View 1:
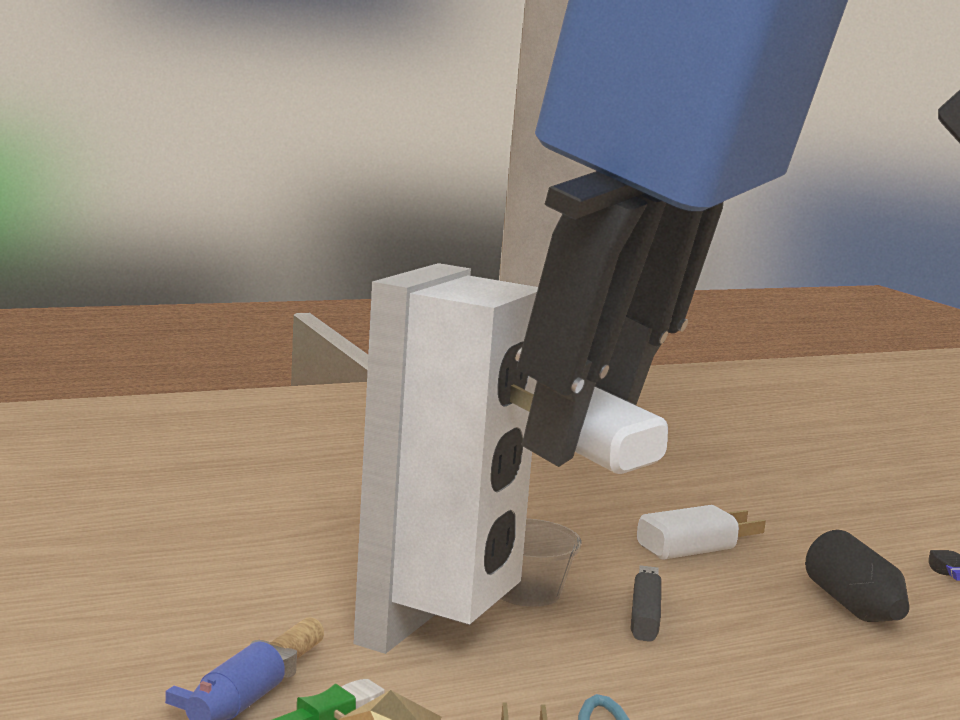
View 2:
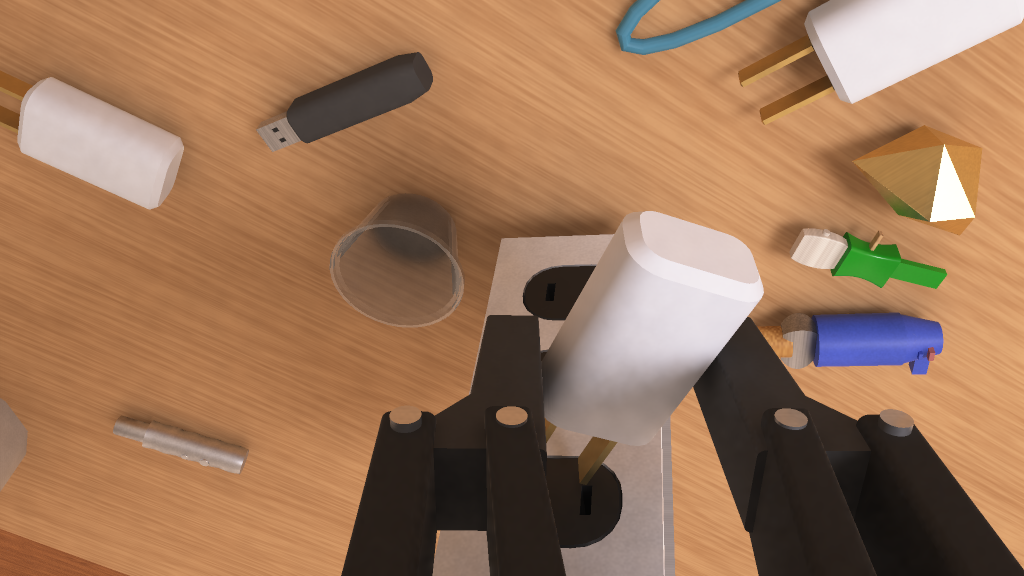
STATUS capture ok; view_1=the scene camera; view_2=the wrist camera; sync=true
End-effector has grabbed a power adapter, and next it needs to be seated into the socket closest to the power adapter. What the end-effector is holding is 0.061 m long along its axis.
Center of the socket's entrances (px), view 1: (514, 373)
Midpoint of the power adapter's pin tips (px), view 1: (525, 389)
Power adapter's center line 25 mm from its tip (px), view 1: (570, 411)
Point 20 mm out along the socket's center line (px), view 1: (566, 384)
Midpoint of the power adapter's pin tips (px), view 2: (552, 465)
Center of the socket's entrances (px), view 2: (554, 499)
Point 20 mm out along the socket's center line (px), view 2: (543, 437)
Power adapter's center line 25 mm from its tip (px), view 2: (603, 389)
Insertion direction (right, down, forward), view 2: [0.14, 0.75, 0.65]
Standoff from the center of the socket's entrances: 4.7 mm
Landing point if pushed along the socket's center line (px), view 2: (555, 479)
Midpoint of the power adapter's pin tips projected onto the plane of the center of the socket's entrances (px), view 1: (513, 386)

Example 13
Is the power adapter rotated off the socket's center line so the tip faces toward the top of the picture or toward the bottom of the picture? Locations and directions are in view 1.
Up

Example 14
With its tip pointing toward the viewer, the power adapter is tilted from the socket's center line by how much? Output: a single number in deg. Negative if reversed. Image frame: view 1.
-26.5

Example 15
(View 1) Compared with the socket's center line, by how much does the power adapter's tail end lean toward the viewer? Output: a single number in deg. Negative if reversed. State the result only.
26.5

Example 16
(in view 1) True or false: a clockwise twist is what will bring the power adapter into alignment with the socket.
True

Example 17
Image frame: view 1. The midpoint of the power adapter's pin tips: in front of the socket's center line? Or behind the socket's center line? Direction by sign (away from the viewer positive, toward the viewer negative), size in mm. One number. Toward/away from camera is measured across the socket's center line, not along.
1.7

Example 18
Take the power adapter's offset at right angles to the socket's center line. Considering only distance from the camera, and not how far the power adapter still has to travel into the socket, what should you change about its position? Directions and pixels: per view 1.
Move it closer to the camera

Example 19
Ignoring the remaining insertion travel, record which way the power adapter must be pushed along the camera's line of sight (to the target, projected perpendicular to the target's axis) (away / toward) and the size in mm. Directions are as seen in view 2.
Toward, 4.8 mm

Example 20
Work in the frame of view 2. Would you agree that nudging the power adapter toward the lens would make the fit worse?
No
